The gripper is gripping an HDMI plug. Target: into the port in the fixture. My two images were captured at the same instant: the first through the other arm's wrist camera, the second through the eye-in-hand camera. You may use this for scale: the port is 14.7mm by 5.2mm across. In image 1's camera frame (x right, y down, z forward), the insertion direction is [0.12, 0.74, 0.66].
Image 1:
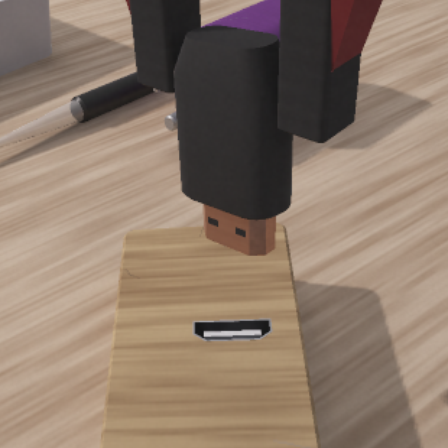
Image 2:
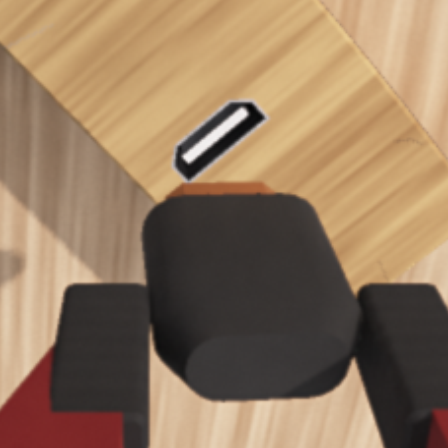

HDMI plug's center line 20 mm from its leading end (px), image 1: (233, 137)
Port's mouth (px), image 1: (232, 330)
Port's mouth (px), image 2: (215, 137)
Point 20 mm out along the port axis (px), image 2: (224, 187)

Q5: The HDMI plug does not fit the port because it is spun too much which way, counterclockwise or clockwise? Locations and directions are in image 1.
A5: clockwise

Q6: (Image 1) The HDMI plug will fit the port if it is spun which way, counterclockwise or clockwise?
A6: counterclockwise
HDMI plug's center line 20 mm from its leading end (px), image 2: (244, 279)
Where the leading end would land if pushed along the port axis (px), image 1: (237, 328)
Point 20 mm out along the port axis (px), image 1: (230, 248)
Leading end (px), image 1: (235, 242)

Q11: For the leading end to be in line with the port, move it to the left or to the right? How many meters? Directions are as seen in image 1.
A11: Left, 0.0009 m

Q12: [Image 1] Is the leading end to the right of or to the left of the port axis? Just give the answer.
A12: Right

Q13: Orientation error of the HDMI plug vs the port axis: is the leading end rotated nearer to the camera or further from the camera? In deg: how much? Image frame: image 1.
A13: Nearer, 5°

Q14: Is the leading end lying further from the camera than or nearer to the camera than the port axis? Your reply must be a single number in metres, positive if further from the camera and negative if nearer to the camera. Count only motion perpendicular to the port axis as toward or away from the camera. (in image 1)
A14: 0.0005
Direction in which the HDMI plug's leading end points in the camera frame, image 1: [0.11, 0.80, 0.59]
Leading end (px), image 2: (221, 197)
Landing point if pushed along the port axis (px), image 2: (212, 143)
